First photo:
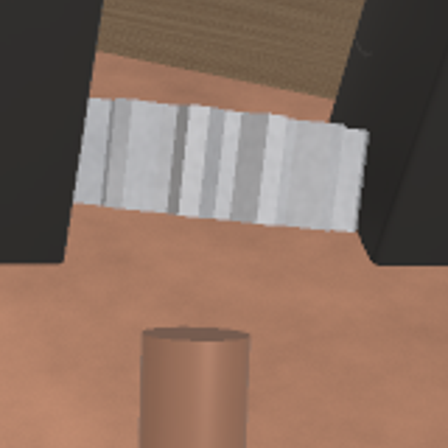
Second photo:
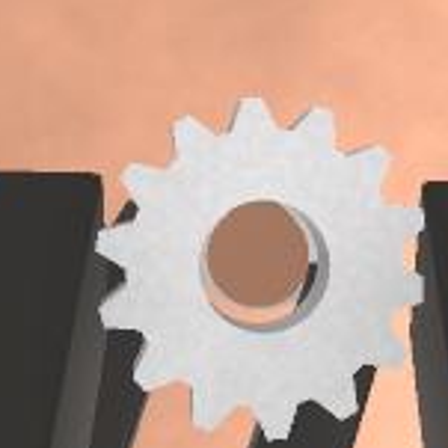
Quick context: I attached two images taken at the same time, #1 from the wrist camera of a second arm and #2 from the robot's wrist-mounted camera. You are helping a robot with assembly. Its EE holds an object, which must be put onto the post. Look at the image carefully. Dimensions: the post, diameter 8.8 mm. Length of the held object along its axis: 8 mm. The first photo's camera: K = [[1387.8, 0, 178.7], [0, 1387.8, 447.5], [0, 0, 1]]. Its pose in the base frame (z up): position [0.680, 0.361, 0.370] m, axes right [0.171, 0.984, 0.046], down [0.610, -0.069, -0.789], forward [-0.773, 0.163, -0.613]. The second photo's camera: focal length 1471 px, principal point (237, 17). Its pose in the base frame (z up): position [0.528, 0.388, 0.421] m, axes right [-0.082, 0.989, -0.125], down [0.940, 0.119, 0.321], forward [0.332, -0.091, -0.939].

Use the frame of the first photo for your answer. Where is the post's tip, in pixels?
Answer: (195, 333)
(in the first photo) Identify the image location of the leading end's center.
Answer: (198, 214)
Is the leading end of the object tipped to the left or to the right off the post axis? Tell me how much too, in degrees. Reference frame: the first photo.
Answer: Left, 5°
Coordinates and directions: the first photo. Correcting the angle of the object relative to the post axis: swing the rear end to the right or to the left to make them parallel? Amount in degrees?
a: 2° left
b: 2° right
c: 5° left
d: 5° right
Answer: c
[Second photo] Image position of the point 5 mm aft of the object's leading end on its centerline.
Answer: (261, 264)
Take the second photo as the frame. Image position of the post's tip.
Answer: (257, 255)
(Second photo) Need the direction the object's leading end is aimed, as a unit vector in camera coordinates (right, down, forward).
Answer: [-0.07, 0.11, 0.99]
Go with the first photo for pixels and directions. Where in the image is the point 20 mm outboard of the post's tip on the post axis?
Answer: (203, 76)
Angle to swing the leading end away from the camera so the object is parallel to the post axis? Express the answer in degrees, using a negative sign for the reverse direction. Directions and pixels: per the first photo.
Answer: 1
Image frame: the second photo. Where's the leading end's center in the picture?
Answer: (256, 260)
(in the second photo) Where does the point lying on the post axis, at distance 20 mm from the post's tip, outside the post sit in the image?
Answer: (257, 270)
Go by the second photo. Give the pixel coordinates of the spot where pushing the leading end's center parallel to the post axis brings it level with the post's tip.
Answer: (256, 254)
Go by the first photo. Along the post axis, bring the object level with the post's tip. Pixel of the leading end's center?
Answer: (194, 333)
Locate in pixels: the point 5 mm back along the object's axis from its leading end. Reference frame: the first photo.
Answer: (205, 149)
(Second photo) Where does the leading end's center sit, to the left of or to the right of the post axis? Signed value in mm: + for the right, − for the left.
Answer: -0.1
